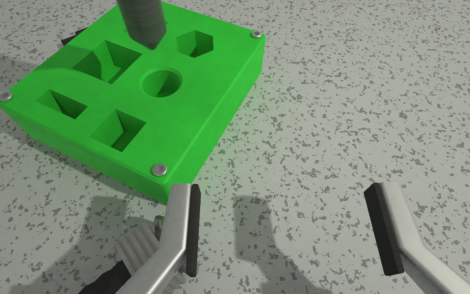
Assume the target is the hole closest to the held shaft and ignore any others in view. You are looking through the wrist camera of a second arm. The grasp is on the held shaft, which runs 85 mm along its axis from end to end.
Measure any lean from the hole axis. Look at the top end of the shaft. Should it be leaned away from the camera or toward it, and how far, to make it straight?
Away from the camera, 8 degrees

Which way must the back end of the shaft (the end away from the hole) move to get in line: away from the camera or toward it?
Away from the camera

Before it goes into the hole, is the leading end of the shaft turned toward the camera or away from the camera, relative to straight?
away
